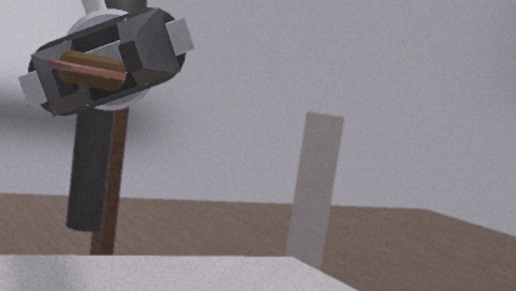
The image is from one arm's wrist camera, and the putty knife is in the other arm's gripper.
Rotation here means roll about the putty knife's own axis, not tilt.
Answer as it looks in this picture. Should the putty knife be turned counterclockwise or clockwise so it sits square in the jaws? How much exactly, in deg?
30 degrees counterclockwise
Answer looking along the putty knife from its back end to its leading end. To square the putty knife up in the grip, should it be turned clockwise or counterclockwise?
clockwise
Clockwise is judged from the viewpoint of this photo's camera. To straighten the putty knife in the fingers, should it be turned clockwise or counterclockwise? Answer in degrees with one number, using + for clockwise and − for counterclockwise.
-30
